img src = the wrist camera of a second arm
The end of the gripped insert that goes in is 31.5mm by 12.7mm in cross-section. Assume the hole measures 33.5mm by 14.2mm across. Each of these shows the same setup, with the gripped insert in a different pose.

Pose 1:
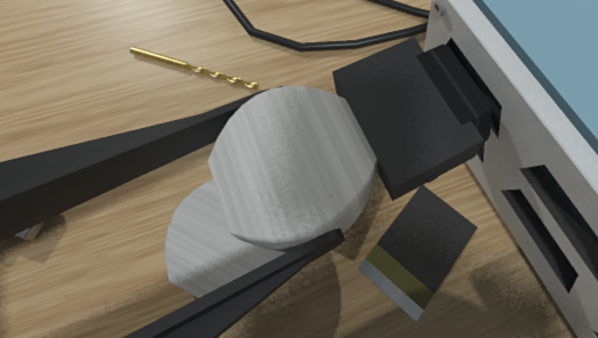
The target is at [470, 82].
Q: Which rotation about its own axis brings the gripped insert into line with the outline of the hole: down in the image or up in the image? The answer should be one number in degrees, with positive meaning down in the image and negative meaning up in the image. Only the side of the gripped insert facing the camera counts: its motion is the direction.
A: 0
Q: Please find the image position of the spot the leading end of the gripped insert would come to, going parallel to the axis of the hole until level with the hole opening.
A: [470, 82]

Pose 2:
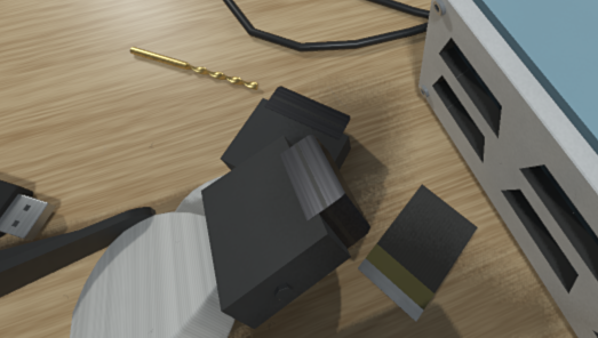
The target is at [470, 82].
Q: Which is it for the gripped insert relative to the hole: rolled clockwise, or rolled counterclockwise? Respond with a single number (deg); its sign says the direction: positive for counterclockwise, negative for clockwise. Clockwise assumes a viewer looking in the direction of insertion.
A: 24
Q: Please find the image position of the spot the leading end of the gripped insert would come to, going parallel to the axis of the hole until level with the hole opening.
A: [481, 102]

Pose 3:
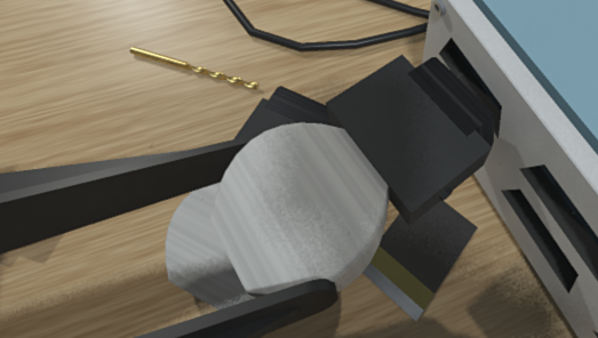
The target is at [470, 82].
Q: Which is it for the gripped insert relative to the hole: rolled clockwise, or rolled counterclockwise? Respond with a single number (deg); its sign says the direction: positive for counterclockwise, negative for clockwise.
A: 2
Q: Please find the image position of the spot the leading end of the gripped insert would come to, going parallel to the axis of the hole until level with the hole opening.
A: [474, 88]

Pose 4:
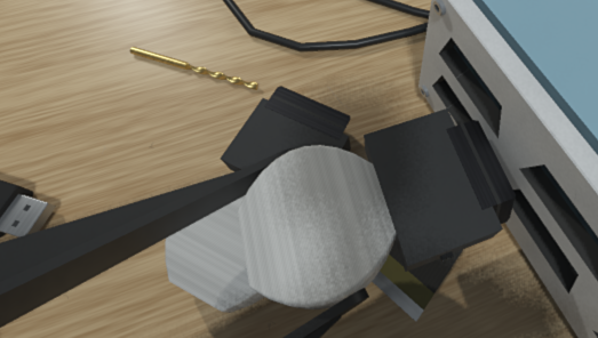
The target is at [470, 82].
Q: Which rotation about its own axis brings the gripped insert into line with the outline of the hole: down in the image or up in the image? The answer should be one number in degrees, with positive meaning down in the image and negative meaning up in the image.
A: 0
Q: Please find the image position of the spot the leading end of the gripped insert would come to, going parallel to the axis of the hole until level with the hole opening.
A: [501, 157]

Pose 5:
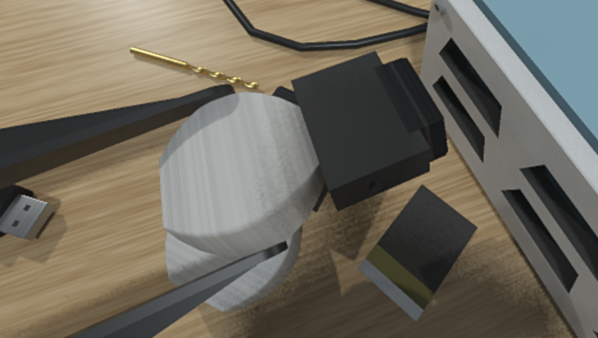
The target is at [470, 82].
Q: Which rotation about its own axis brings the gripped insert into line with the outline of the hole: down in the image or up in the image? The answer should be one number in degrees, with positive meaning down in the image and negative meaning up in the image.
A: 10
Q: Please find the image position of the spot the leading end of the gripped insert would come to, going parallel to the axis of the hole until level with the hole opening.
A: [466, 78]

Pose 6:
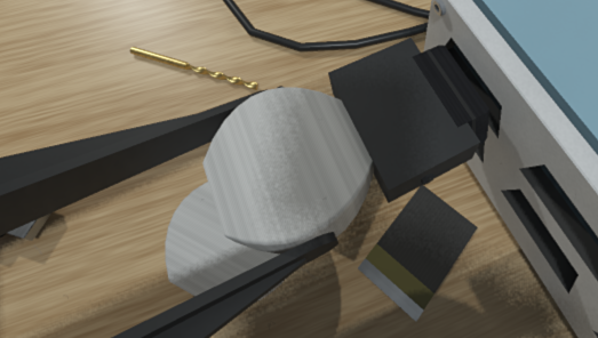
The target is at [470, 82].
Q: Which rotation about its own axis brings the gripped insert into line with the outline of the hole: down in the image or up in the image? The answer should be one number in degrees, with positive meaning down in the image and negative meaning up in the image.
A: 0
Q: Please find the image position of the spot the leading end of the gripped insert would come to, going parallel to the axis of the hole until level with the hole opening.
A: [471, 81]

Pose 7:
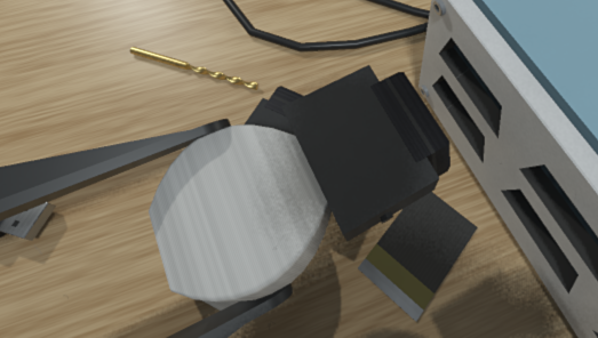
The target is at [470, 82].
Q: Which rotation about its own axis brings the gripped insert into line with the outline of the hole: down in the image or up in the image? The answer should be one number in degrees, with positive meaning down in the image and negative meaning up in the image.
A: -2
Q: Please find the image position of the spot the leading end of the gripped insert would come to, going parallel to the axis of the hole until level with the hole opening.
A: [475, 88]

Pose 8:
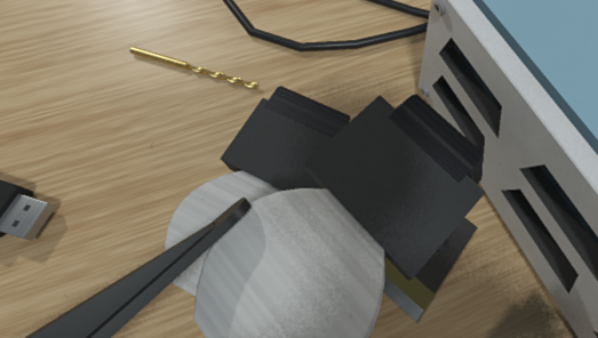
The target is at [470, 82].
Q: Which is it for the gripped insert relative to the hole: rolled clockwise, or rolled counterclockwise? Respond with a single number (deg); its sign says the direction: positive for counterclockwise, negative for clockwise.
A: -3
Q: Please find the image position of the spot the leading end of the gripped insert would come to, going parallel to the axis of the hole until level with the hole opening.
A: [488, 108]
